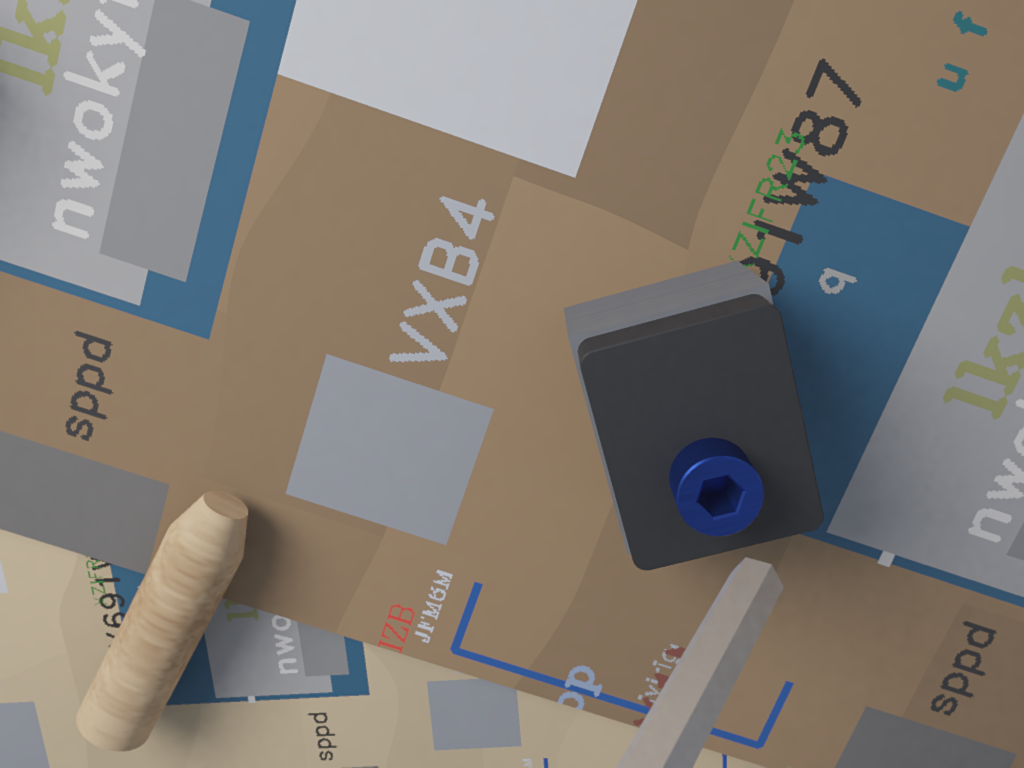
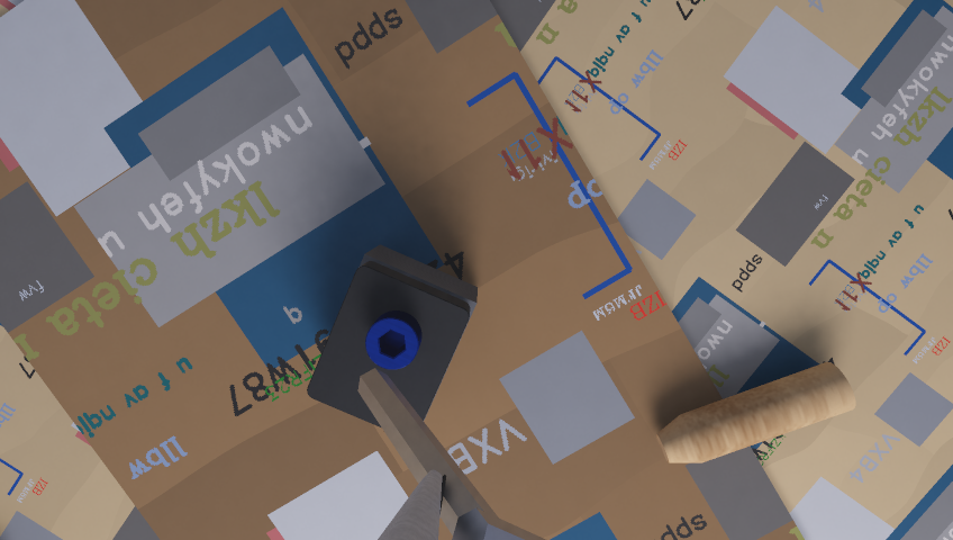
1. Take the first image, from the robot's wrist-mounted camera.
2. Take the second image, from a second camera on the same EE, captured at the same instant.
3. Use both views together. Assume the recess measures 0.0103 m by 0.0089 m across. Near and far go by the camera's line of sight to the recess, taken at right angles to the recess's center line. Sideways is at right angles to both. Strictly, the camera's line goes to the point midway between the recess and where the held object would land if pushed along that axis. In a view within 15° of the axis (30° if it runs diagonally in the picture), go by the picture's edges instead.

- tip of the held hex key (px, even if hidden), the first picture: [758, 577]
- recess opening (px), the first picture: [720, 497]
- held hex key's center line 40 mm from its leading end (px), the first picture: [677, 724]
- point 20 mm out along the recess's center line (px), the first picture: [739, 535]
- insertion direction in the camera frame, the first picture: [0.03, -0.27, 0.96]
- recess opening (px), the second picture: [391, 344]
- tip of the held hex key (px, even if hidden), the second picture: [372, 382]
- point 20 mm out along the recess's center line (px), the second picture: [382, 360]
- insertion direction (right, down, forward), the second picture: [0.02, -0.14, 0.99]
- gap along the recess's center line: 39.2 mm
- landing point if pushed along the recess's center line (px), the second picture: [391, 346]
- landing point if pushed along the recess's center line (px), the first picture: [718, 495]

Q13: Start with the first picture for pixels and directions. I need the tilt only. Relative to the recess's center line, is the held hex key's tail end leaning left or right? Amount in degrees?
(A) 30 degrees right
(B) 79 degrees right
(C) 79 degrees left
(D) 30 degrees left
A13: D

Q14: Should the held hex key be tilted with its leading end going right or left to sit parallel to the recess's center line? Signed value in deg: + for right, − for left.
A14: -30

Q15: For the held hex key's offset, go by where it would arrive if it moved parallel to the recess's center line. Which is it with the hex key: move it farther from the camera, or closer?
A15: Move it farther from the camera, 0.7 mm.

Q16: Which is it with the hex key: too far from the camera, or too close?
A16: Too close to the camera, 0.7 mm.

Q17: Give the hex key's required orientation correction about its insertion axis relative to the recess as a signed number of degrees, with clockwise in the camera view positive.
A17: -16°
